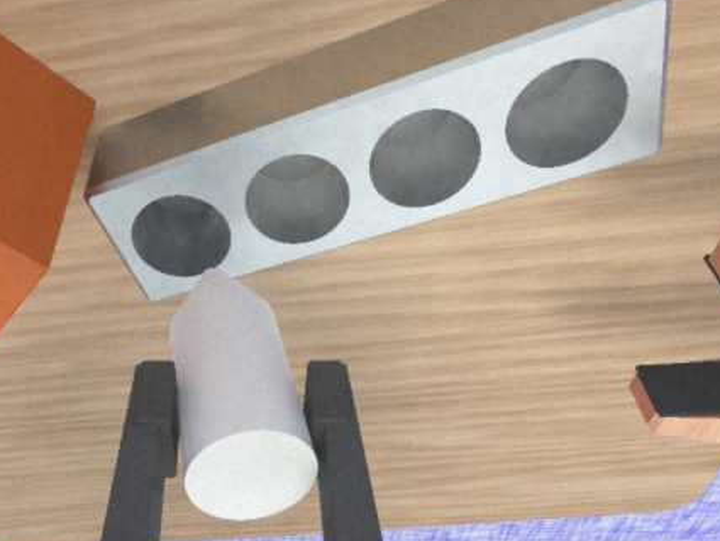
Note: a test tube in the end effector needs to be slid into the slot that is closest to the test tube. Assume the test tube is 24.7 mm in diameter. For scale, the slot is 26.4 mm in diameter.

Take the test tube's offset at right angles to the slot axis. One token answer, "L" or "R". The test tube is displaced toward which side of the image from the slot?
R
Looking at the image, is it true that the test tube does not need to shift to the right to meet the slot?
Yes
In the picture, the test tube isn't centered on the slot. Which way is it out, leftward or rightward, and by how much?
Rightward, 9 mm
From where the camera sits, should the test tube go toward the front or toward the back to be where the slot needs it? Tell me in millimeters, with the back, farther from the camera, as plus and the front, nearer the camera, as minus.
-2 mm
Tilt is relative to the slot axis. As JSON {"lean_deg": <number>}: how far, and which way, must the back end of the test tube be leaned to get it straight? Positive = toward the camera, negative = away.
{"lean_deg": -7}
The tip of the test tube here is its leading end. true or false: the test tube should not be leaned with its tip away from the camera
true
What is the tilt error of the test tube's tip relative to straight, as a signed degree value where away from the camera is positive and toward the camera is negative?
+7°
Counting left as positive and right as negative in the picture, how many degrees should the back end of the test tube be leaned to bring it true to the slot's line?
7°
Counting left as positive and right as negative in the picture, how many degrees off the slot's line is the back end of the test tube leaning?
-7°
